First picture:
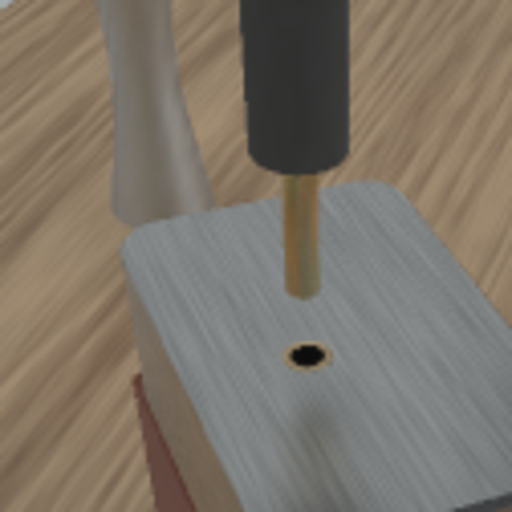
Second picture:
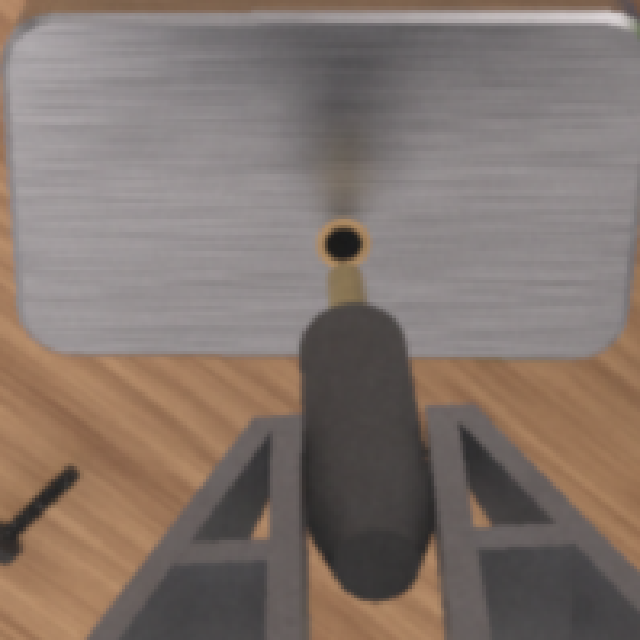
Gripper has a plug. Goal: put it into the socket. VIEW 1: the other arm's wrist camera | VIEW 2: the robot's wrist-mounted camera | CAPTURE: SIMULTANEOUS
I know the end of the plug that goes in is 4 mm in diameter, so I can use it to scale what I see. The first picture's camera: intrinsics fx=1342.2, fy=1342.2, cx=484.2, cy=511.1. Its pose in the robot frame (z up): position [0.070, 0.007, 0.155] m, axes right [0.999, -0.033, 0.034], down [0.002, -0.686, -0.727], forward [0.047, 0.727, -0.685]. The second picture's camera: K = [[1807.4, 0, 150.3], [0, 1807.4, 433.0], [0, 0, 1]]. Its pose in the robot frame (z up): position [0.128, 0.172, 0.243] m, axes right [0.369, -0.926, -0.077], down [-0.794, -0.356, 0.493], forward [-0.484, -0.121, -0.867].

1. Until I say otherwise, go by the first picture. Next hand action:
It's lined up and straight, so push it straight in.
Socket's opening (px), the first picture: (307,356)
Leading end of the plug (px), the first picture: (303,292)
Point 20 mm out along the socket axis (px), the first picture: (297,207)
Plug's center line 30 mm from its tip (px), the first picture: (295,39)
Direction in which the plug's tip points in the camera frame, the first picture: [-0.07, 0.72, 0.69]
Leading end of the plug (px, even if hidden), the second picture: (344,278)
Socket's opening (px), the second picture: (343,244)
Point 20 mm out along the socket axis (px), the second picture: (346,324)
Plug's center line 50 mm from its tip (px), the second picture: (371,521)
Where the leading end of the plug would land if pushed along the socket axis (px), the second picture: (343,244)
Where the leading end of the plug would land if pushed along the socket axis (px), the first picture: (307,356)
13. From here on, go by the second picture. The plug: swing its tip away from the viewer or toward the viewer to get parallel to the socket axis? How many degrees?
Toward, 1.4°
